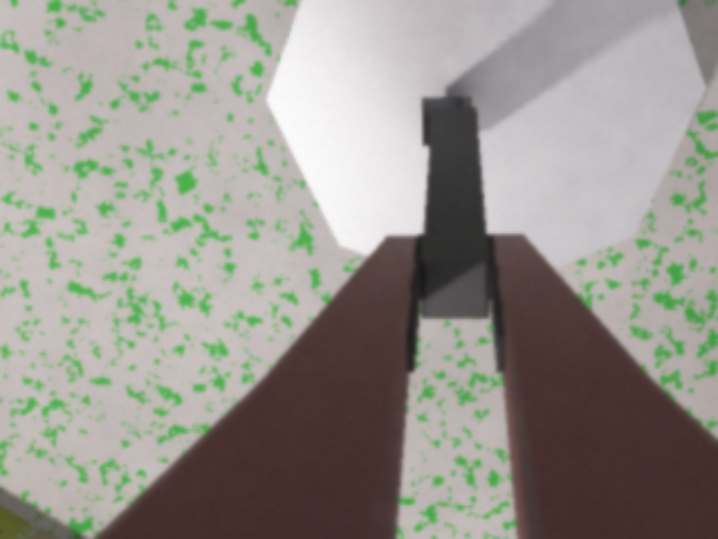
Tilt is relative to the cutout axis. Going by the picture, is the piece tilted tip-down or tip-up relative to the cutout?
tip-up

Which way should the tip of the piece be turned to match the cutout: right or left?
Left

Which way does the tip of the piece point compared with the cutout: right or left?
Right

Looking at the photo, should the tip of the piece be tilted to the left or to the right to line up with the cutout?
To the left.

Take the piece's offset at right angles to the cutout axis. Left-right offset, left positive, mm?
-1.3 mm

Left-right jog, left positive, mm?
1.3 mm
